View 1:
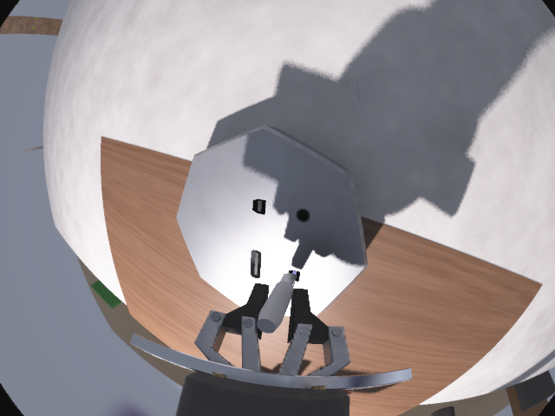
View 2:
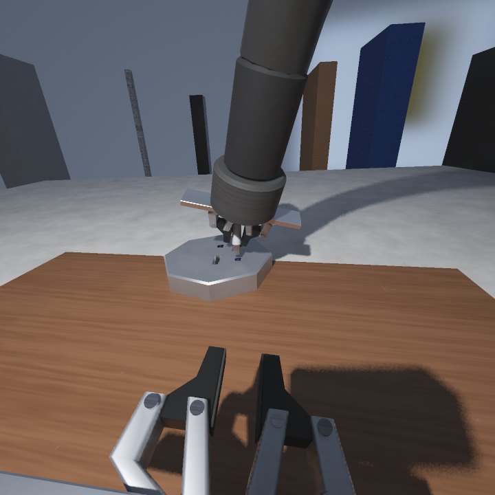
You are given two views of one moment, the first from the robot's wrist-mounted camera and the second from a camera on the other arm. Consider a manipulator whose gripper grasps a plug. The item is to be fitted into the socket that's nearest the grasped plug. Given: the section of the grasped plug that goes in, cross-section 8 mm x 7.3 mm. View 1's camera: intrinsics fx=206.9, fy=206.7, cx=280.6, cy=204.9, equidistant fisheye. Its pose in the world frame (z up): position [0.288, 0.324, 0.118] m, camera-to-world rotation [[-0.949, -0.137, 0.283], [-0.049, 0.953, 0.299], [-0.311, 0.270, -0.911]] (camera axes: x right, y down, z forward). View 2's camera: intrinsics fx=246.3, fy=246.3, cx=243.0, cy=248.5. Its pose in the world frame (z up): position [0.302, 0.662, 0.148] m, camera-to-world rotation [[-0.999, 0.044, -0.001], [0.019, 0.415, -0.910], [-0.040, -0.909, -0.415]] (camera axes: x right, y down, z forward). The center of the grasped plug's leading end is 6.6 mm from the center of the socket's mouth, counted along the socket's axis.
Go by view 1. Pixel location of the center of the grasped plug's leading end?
(289, 278)
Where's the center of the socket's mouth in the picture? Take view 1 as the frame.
(293, 275)
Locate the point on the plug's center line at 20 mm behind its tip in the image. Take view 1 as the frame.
(280, 297)
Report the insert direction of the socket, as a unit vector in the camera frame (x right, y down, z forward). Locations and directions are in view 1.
[0.31, -0.27, 0.91]
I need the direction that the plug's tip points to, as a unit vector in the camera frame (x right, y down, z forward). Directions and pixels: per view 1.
[0.26, -0.16, 0.95]
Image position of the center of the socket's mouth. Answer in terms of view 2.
(237, 259)
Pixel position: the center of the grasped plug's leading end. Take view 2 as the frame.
(236, 253)
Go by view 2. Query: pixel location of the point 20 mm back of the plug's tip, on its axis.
(236, 237)
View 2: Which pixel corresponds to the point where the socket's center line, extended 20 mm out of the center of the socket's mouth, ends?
(237, 243)
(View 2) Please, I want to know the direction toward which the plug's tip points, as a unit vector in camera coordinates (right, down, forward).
[0.00, 0.95, 0.30]
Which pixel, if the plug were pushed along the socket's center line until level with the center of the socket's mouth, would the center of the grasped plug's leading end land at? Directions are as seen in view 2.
(237, 258)
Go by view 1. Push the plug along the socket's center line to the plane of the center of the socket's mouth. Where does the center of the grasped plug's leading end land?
(292, 272)
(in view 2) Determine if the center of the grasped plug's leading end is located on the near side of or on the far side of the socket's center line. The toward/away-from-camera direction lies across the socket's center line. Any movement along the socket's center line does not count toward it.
Far side
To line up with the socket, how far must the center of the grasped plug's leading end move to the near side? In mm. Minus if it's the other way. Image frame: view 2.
+2
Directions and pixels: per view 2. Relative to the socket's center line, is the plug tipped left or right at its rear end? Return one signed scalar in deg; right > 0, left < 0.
+3
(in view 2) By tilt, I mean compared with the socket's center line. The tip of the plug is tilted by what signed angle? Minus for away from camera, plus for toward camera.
+7°
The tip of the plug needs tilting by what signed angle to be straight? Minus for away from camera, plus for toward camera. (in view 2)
-7°
